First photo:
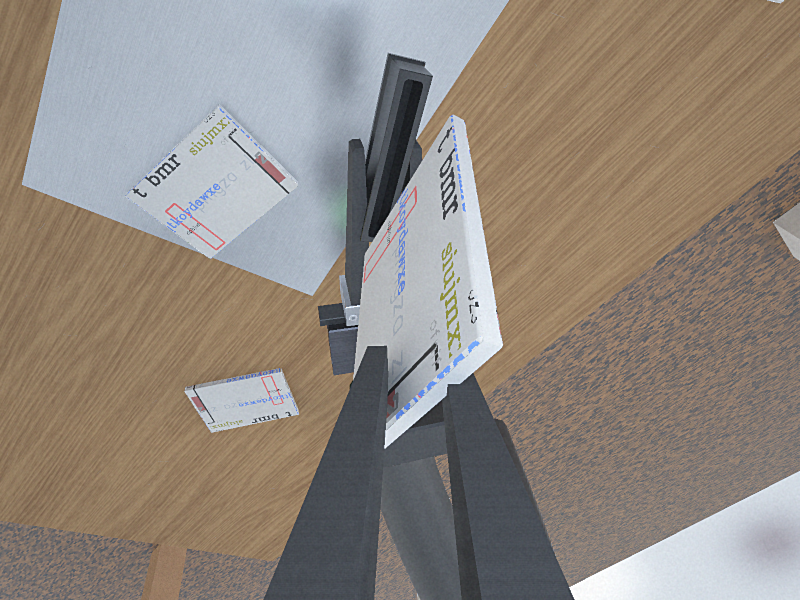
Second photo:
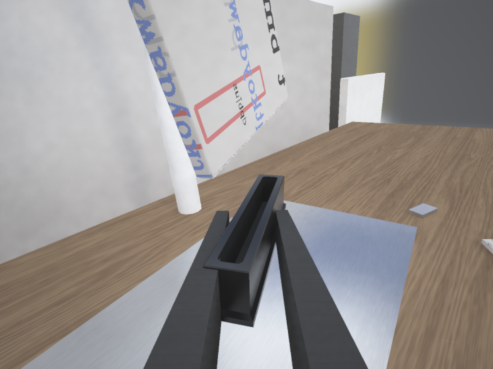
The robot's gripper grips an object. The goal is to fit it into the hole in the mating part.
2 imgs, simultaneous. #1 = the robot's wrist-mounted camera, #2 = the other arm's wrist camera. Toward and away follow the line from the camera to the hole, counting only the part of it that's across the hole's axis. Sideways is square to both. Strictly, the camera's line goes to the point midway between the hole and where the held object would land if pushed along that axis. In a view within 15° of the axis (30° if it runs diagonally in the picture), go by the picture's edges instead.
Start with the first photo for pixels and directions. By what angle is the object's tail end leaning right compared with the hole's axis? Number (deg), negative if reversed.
-15
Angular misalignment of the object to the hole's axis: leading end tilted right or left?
right
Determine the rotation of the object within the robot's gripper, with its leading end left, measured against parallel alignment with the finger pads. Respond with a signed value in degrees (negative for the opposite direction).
0
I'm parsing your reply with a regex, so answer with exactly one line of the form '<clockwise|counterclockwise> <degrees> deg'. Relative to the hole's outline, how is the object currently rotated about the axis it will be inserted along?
clockwise 12 deg
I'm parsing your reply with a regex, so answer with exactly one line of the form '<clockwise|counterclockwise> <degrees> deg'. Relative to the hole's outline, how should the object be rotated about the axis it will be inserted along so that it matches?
counterclockwise 12 deg
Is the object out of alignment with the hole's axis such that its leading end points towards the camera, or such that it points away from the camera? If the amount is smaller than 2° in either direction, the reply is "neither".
neither
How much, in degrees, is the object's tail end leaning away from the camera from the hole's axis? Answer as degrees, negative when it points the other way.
2
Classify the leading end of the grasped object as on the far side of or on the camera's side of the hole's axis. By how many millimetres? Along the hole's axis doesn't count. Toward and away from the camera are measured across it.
camera's side, 2.9 mm
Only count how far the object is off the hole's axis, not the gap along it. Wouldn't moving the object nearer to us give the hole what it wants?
No
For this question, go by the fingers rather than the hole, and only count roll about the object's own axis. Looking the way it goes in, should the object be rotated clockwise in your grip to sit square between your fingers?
No
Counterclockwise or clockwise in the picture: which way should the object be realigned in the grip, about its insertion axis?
counterclockwise
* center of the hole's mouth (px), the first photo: [392, 167]
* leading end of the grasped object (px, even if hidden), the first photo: [408, 195]
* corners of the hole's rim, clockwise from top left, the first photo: [405, 78], [424, 82], [383, 238], [367, 236]
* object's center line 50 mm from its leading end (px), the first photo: [408, 270]
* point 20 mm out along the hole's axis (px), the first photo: [401, 184]
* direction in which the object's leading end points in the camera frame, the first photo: [0.01, -0.74, 0.67]
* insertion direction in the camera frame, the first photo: [-0.22, -0.64, 0.74]
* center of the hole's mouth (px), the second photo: [255, 207]
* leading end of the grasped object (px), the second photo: [253, 130]
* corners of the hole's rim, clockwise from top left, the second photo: [263, 176], [278, 177], [241, 264], [215, 260]
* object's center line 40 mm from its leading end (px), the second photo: [229, 34]
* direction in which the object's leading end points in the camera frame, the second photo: [0.25, 0.84, 0.49]
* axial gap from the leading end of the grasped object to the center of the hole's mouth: 38.5 mm
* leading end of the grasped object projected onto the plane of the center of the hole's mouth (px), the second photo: [254, 204]
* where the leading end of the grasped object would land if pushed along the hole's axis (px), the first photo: [391, 162]
